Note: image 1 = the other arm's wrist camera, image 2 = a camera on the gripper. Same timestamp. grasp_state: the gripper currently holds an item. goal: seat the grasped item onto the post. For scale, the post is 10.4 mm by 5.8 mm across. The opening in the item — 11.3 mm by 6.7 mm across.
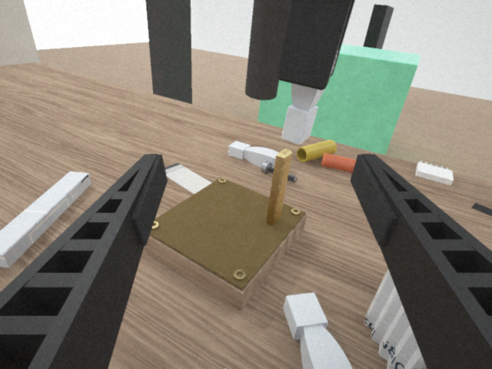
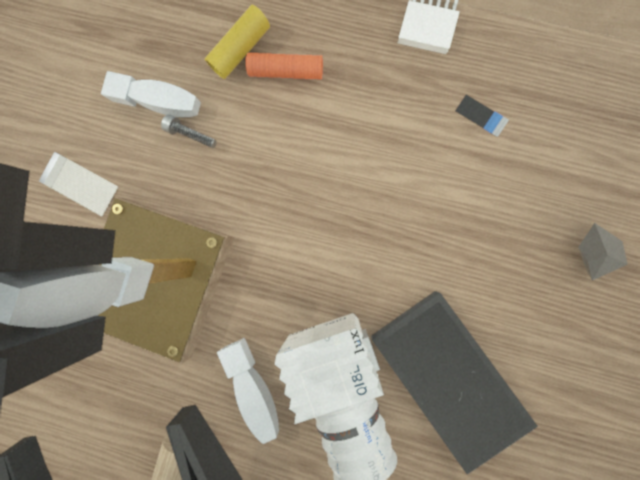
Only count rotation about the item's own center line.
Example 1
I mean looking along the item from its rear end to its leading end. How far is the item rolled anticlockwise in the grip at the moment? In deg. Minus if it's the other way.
-11
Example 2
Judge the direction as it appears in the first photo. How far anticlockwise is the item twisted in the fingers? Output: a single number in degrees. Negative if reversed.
-11
